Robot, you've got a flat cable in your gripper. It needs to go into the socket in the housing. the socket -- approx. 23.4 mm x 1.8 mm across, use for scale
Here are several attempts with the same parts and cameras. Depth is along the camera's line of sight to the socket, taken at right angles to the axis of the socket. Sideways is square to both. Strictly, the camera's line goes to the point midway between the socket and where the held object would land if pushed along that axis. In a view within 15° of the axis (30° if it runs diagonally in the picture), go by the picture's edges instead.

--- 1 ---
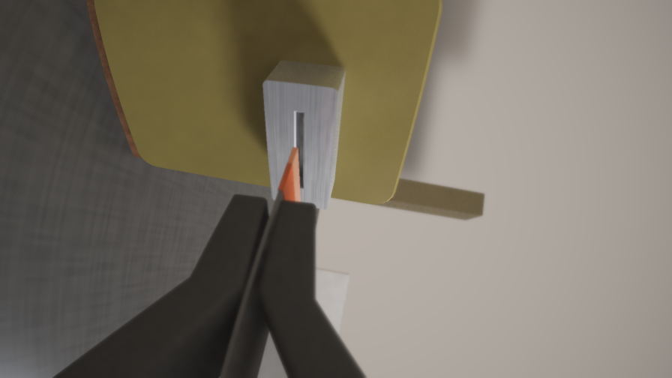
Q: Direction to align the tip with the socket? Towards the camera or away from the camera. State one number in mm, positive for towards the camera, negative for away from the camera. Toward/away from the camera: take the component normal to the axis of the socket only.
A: -3

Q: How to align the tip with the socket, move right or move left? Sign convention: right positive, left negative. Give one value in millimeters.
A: -2

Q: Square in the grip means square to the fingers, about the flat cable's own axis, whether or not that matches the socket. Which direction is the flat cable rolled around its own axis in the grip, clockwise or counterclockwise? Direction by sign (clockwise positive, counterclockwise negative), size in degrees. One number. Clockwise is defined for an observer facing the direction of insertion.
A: -1

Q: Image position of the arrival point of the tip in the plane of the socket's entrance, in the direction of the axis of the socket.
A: [310, 149]

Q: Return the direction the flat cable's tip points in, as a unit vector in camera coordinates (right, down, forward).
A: [0.18, -0.78, 0.61]

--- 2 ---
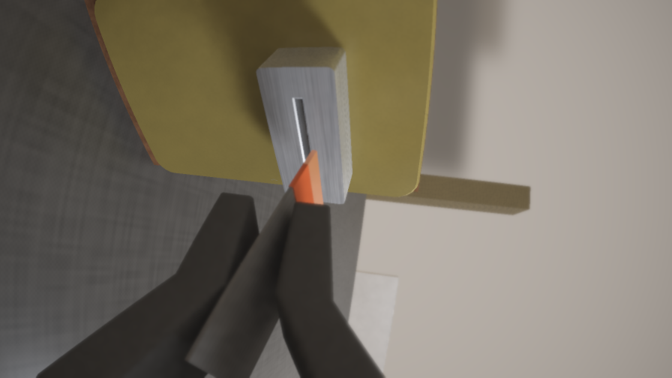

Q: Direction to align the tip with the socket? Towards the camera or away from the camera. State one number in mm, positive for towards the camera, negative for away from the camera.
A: +2

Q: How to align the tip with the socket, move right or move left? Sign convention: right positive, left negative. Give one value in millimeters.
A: -7

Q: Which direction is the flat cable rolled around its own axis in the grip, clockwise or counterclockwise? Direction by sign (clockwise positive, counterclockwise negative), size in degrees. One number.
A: -8

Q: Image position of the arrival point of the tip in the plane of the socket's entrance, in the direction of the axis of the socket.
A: [330, 162]

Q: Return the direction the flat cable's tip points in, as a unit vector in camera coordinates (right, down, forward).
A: [0.36, -0.69, 0.64]

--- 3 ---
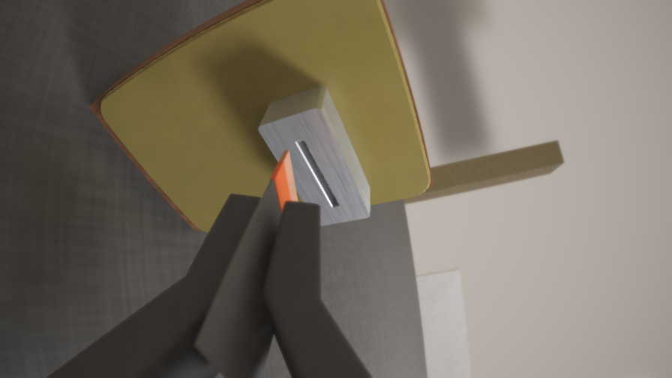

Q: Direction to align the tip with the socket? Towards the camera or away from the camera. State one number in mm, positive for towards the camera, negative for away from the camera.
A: -5

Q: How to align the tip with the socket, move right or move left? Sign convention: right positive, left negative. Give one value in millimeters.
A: +5

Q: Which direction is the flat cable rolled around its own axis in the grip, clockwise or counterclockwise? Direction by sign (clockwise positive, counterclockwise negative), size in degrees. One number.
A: -9

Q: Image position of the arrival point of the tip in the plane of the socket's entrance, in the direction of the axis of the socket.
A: [303, 158]

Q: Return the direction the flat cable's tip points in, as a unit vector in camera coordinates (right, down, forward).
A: [0.14, -0.60, 0.79]

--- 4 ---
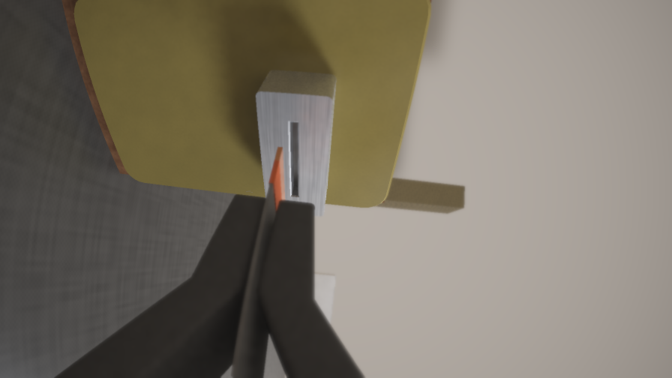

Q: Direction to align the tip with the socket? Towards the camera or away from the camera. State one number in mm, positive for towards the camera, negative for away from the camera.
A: -2

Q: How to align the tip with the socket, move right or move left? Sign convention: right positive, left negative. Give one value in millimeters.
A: +1

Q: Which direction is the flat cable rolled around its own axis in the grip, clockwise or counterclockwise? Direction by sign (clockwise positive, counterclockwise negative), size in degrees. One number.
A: 0

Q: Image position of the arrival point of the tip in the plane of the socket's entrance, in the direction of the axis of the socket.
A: [290, 157]

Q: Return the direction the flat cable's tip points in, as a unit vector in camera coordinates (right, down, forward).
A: [0.03, -0.71, 0.71]

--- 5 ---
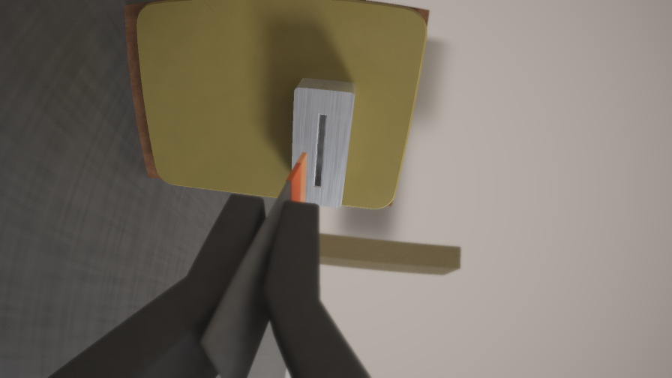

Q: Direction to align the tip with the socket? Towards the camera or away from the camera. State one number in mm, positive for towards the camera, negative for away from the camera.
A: -2

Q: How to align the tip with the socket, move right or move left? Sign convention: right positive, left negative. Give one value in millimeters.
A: +1

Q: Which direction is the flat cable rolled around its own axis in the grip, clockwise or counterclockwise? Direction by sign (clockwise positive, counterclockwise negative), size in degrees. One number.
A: 0

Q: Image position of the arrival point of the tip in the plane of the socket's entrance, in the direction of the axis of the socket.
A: [317, 145]

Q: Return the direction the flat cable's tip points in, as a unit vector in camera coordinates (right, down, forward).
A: [0.21, -0.57, 0.79]

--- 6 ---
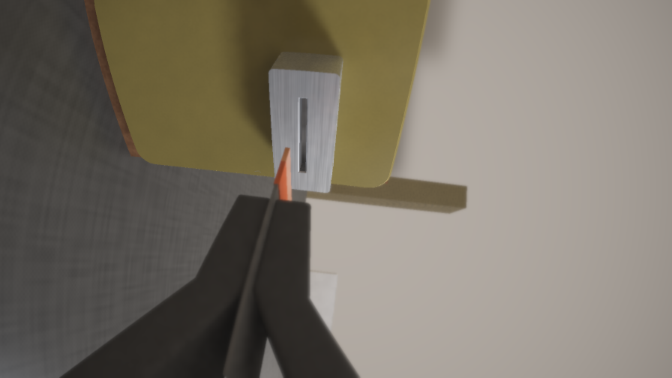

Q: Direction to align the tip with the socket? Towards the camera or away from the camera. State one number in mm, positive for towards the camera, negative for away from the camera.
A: 0

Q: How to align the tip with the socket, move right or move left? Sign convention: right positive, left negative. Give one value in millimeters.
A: 0

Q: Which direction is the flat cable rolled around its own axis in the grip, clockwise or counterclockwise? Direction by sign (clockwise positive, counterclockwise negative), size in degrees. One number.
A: 0

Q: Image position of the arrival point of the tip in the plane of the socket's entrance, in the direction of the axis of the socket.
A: [302, 138]

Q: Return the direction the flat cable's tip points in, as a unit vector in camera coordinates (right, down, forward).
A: [0.09, -0.70, 0.71]

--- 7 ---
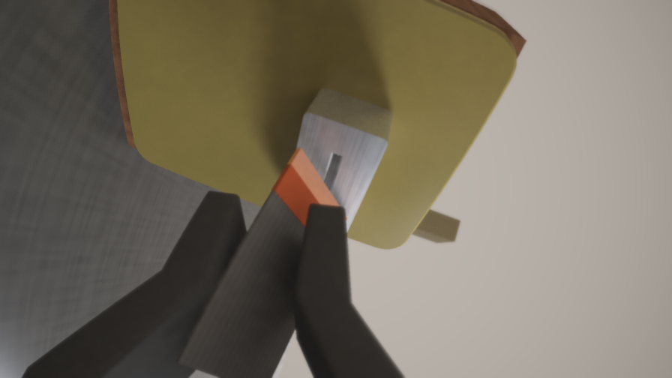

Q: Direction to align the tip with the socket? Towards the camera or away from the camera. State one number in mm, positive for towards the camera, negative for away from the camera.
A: -4

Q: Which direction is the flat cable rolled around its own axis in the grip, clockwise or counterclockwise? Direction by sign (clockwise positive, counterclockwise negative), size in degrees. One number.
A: -29

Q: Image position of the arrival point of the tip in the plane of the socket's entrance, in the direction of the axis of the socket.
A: [327, 180]

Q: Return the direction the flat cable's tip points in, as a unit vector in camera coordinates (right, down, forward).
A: [0.39, -0.78, 0.50]

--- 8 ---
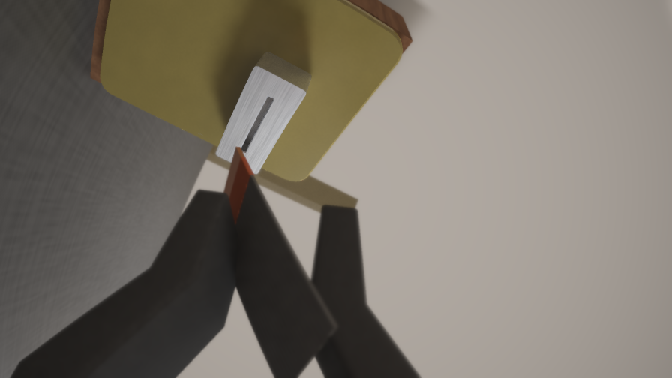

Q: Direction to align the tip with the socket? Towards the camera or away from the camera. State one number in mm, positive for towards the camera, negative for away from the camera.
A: -6

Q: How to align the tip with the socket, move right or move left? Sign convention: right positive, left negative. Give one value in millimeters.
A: 0

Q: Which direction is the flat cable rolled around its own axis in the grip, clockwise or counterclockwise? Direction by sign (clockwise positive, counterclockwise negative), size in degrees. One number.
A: +21

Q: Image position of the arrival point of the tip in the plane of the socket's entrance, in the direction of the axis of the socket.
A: [262, 112]

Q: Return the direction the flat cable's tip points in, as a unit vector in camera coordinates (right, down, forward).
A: [-0.47, -0.60, 0.65]
